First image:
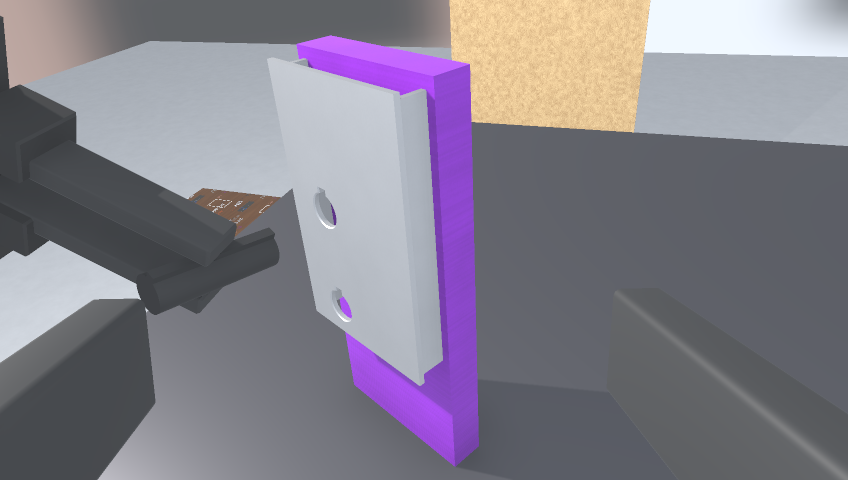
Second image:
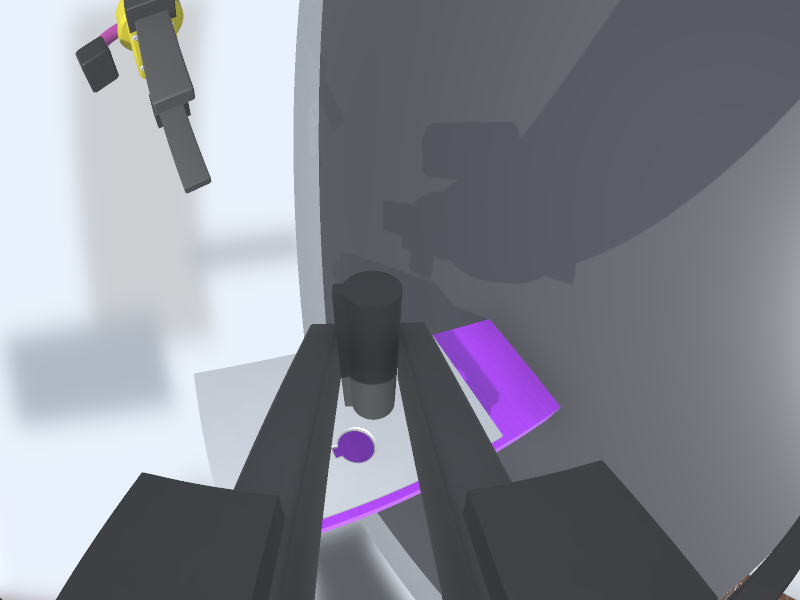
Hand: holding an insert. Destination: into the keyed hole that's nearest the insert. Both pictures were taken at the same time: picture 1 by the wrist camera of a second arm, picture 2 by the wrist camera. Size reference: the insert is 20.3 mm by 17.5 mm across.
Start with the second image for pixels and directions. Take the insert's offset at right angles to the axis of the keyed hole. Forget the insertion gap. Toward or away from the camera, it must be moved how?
Toward the camera
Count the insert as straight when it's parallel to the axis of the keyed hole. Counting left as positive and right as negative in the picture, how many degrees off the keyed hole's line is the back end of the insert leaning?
11°
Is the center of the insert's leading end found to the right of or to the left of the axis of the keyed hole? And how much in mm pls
0 mm
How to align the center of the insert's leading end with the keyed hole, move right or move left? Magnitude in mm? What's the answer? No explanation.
0 mm
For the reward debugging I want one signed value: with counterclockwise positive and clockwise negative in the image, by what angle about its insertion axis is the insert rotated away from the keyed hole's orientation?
-24°
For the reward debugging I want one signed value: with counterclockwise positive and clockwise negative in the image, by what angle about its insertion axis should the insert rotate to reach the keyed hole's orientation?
24°
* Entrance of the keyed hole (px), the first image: (324, 210)
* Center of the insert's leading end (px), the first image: (267, 248)
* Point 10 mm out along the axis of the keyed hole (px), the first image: (307, 218)
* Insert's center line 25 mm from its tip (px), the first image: (220, 266)
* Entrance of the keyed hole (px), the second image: (356, 444)
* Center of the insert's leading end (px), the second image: (373, 401)
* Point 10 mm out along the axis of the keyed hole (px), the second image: (359, 436)
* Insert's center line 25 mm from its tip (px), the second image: (372, 362)
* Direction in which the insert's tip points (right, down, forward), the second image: [-0.03, 0.79, 0.61]
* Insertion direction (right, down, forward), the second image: [-0.22, 0.74, 0.64]
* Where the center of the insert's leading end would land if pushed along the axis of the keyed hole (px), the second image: (360, 436)
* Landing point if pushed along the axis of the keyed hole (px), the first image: (329, 219)
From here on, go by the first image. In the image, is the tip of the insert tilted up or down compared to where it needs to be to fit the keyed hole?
down
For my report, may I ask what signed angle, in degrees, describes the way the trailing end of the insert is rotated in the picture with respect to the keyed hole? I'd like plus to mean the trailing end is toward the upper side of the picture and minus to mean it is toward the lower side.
+3°
